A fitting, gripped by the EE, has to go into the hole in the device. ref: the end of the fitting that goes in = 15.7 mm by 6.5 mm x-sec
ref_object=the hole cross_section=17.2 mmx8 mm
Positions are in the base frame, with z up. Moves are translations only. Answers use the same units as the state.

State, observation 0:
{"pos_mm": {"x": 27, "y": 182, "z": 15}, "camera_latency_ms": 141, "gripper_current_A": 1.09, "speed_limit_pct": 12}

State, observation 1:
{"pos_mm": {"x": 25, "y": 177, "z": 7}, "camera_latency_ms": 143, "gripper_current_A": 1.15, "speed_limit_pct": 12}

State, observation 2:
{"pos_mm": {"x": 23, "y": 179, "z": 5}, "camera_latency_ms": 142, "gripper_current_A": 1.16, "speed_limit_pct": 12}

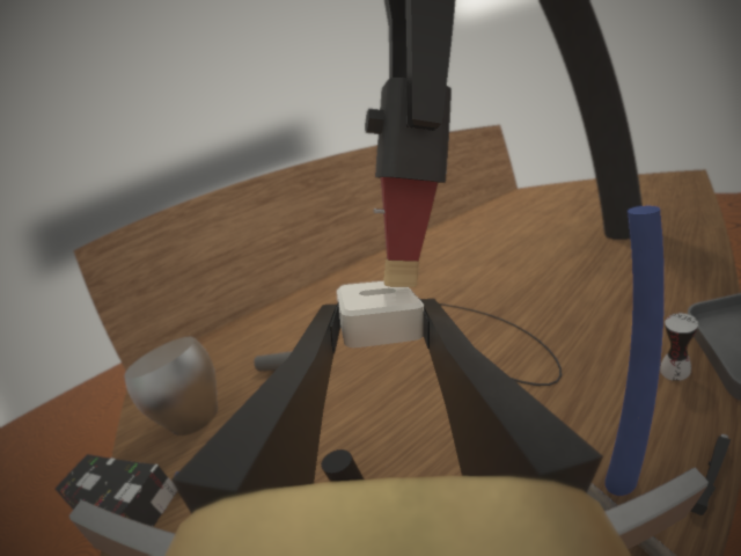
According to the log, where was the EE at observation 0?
{"x": 27, "y": 182, "z": 15}

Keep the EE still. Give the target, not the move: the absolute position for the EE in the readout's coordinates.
{"x": 23, "y": 179, "z": 5}

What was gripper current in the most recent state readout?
1.16 A
